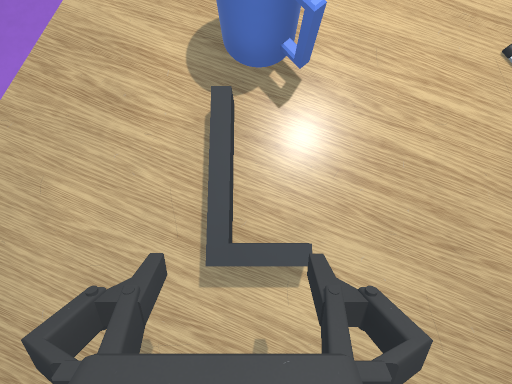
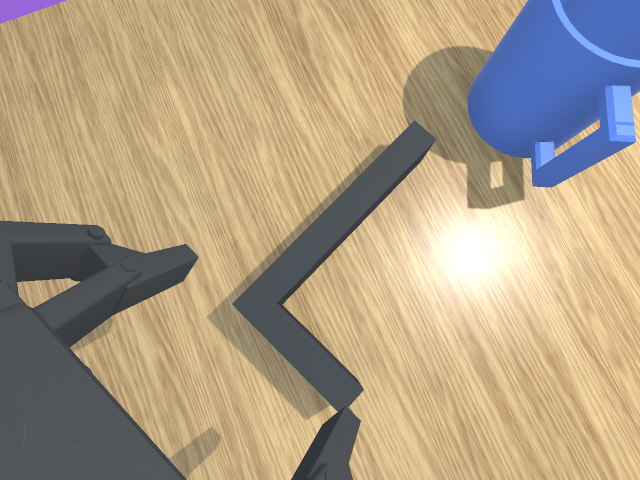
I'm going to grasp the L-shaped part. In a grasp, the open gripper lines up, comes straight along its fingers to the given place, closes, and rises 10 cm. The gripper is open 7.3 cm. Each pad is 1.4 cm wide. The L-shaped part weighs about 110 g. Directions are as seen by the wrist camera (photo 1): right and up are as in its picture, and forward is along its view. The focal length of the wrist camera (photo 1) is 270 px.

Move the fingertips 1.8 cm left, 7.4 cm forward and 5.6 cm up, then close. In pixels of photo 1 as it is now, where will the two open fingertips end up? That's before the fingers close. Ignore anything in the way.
(174, 167) and (266, 167)

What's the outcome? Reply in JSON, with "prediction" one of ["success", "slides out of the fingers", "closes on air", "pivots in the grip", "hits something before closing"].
{"prediction": "closes on air"}

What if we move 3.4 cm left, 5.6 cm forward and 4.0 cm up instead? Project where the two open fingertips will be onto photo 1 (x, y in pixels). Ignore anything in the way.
(144, 188) and (246, 188)

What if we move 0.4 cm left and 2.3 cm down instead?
(158, 308) and (301, 308)
